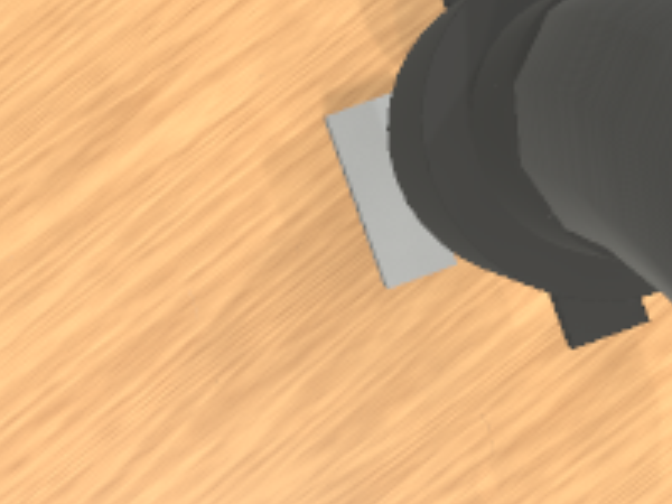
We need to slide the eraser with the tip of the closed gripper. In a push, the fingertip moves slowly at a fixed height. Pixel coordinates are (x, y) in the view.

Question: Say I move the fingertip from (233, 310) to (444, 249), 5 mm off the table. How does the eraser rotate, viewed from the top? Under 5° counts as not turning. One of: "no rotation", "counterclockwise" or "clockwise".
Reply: counterclockwise
